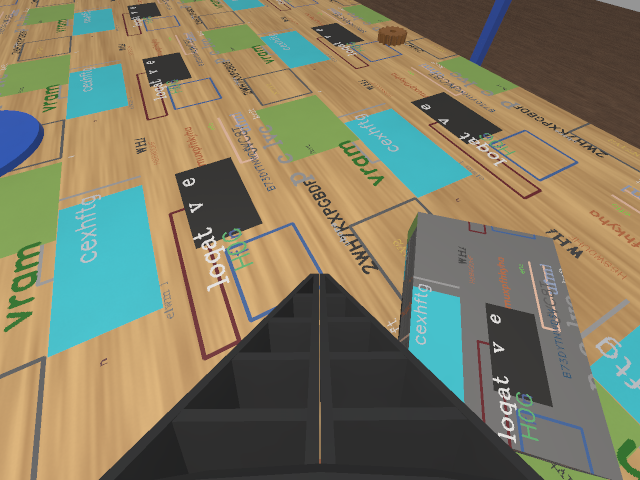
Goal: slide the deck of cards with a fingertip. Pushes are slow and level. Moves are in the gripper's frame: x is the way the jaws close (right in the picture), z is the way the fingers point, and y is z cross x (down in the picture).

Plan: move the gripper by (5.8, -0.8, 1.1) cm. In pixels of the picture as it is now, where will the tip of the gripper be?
(444, 256)

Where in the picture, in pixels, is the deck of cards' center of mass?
(480, 316)

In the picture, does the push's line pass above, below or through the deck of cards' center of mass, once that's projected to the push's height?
Above it

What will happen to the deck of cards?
It slides, and turns clockwise by about 15° (seen from above).
